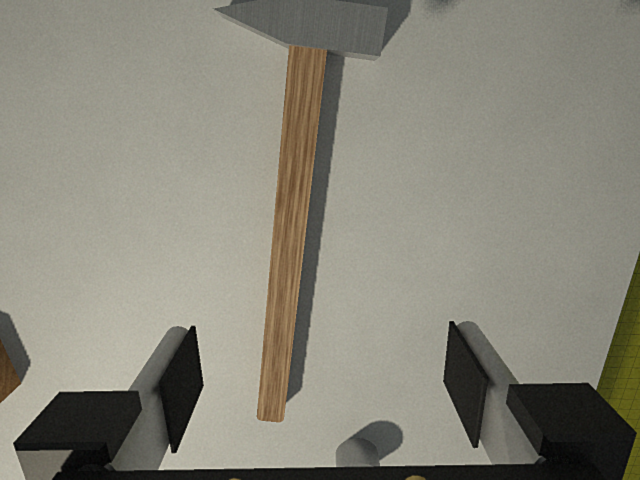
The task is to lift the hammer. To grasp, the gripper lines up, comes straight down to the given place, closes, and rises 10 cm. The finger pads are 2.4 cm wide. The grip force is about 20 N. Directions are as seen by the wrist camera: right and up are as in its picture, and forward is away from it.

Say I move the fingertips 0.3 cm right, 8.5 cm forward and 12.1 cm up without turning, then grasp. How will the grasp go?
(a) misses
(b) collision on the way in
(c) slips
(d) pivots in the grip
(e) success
e

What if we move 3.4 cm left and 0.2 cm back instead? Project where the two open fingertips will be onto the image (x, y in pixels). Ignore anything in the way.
[95, 358] and [345, 353]

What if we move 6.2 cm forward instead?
[238, 318] and [405, 315]

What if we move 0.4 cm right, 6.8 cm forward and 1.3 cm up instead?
[249, 290] and [411, 287]
